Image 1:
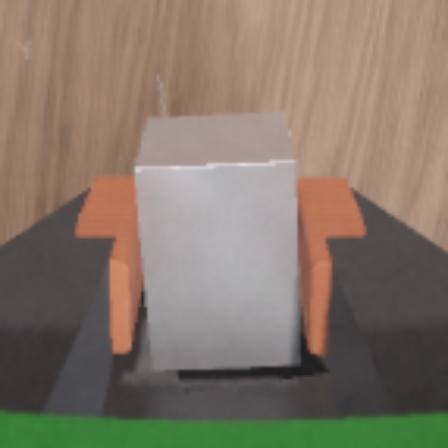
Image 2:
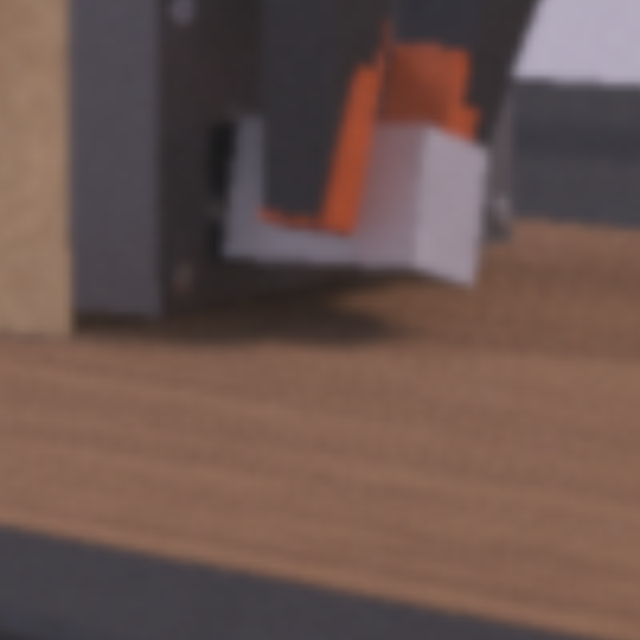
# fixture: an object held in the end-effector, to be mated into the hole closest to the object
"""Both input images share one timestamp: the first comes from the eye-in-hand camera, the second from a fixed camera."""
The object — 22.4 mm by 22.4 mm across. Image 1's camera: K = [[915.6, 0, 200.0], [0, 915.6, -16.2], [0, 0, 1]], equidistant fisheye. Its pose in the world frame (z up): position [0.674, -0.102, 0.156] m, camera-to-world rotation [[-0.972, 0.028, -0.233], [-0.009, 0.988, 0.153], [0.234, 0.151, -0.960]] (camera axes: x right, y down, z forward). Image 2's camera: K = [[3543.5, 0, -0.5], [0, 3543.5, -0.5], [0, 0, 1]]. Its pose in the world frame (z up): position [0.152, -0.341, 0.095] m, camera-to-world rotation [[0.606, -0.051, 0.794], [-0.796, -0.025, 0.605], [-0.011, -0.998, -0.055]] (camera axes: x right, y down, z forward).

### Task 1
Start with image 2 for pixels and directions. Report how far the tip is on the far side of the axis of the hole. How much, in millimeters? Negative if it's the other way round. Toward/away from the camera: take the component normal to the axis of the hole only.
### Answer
2

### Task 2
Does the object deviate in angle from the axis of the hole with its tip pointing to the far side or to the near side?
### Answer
near side

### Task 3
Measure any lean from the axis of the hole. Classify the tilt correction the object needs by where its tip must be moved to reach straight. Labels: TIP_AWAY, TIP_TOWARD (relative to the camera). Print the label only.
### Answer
TIP_AWAY

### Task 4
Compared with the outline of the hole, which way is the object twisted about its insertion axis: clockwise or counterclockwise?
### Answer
It's twisted clockwise.

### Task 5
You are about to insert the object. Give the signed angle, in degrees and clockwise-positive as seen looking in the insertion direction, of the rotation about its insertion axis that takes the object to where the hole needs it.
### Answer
-14.8°
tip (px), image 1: (226, 331)
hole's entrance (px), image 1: (238, 346)
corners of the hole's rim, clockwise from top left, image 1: (154, 319), (283, 305), (329, 372), (184, 393)
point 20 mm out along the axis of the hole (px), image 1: (241, 236)
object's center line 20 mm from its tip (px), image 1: (220, 222)
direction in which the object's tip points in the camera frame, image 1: [0.06, 0.98, 0.18]
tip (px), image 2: (263, 198)
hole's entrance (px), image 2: (246, 189)
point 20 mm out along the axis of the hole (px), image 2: (350, 196)
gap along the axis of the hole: 2 mm
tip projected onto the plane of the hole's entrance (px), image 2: (252, 197)
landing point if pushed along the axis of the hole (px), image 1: (225, 342)

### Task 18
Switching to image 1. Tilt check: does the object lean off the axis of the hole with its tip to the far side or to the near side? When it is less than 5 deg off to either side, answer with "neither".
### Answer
neither

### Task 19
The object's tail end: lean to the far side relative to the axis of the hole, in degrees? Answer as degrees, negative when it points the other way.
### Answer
-1.5
